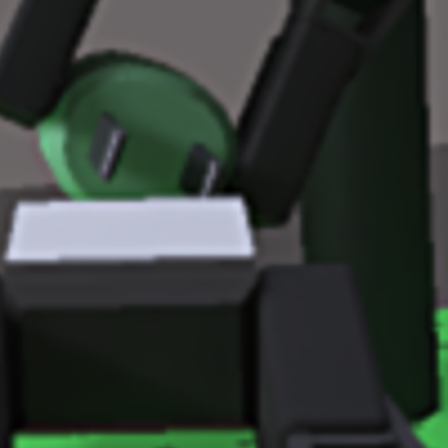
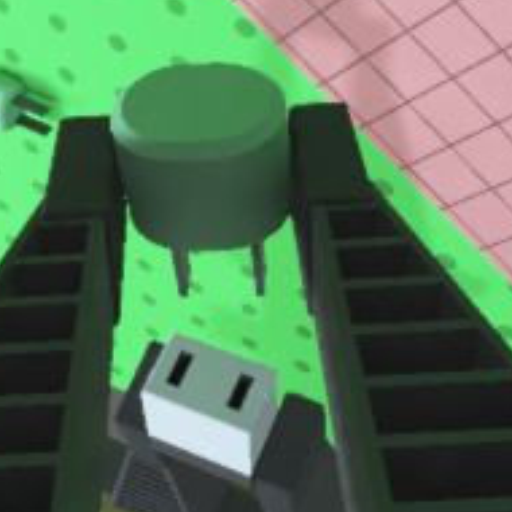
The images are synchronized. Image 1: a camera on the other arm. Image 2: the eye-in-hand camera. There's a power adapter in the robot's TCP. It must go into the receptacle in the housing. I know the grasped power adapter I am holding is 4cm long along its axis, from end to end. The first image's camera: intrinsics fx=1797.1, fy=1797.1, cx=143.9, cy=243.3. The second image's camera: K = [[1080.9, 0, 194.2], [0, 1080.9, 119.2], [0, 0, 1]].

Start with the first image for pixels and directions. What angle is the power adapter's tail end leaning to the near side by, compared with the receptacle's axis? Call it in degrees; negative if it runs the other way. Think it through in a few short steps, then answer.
Tip at (163, 172)
30 mm back along its center line: (134, 136)
If it were straight, that would be at (159, 115)
The difference has a component of 20.1 px to the far side
At about 7.05 px/mm, that's 20.1 / 7.05 = 2.9 mm
Its tail end leans asin(2.9 / 30) = 6° that way, so its tip points to the near side
Answer: -6
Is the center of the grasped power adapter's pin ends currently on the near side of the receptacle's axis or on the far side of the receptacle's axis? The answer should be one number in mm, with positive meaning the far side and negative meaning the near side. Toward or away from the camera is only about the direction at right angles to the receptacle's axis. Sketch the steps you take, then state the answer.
The first image: tip at (163, 172), receptacle at (131, 268)
The second image: tip at (223, 283), receptacle at (209, 380)
Let g be the gap along the axis, d the offset away from the first image's camera, and s the offset to the right in the first image
s ≈ 4.0 mm
In the first image it looks 11.7 mm out along the axis: 0.31 g - 0.95 d + 0.03 s = 11.7
In the second image it looks 15.4 mm out along the axis: 0.46 g + 0.78 d - 0.43 s = 15.4
Solving: g = 37.3 mm, d = 0.0 mm
Answer: 0.0
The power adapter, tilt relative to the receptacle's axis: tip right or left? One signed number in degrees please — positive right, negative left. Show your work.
Tip at (163, 172)
30 mm back along its center line: (134, 136)
If it were straight, that would be at (159, 115)
The difference has a component of 26.1 px left
At about 7.25 px/mm, that's 26.1 / 7.25 = 3.6 mm
Its tail end leans asin(3.6 / 30) = 7° that way, so its tip points right
Answer: 7
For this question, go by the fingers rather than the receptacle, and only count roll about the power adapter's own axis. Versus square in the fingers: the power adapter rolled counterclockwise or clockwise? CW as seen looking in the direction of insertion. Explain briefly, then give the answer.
Across its tip, its midline runs from (155, 196) to (171, 147)
Square in the fingers, that would run from (152, 195) to (174, 148)
So it's rolled about 6° clockwise
Answer: clockwise
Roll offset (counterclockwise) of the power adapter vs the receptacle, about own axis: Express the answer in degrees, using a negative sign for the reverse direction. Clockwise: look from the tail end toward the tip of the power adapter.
20
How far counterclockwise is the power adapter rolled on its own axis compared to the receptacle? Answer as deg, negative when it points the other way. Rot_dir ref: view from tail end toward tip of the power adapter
20
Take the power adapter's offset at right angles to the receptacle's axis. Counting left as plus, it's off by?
-4.0 mm
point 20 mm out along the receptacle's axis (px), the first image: (131, 212)
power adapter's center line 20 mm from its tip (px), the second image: (210, 199)
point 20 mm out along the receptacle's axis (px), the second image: (205, 327)
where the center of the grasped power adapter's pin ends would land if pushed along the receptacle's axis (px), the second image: (228, 387)
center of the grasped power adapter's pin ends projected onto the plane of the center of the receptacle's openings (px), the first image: (170, 266)
